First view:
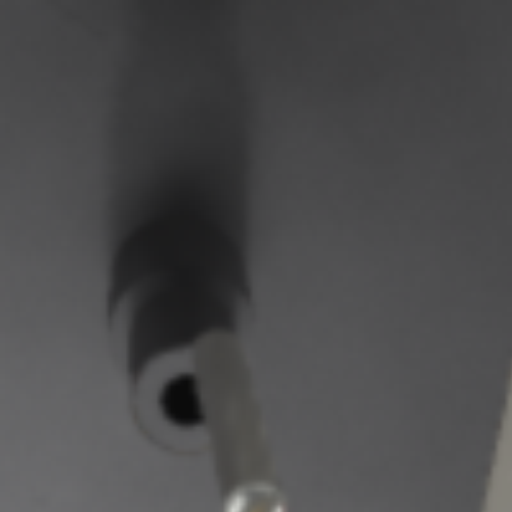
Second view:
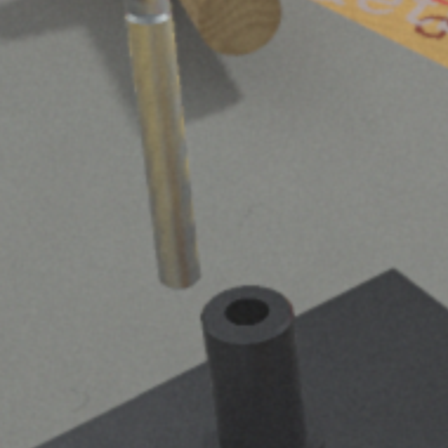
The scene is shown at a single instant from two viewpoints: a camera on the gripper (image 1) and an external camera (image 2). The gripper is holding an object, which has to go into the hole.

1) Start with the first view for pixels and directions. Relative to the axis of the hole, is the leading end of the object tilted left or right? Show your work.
Leading end at (217, 352)
20 mm back along its center line: (240, 446)
If it were straight, that would be at (227, 429)
The difference has a component of 11.1 px right
At about 12.56 px/mm, that's 11.1 / 12.56 = 0.9 mm
Its tail end leans asin(0.9 / 20) = 3° that way, so its leading end points left
So: left

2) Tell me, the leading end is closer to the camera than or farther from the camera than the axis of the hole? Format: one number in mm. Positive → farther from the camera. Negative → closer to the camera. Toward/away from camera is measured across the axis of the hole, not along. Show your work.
The first view: leading end at (217, 352), hole at (188, 400)
The second view: leading end at (180, 280), hole at (247, 311)
Let g be the gap along the axis, d the offset away from the first view's camera, and s the offset to the right in the first view
s ≈ 3.0 mm
In the first view it looks -3.9 mm out along the axis: 0.32 g + 0.95 d - 0.02 s = -3.9
In the second view it looks 4.2 mm out along the axis: 0.79 g + 0.44 d + 0.43 s = 4.2
Solving: g = 7.3 mm, d = -6.5 mm
So: -6.5

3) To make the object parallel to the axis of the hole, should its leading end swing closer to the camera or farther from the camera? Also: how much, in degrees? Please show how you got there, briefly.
If it were straight, the object would be seen about 18° from end-on
It's seen about 23° from end-on
Its tail end leans 23 - 18 = 5° farther from the camera, so its leading end points closer to the camera
So: farther, 5 degrees
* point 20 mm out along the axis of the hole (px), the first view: (194, 478)
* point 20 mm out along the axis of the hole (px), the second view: (228, 165)
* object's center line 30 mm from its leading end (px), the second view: (150, 30)
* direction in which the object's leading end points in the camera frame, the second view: [-0.04, 0.75, 0.66]
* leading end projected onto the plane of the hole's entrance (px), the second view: (188, 332)
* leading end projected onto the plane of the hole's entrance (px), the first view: (214, 327)

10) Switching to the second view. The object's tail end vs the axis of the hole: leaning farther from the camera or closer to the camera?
farther

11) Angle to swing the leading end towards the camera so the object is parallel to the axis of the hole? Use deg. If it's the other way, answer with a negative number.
-5
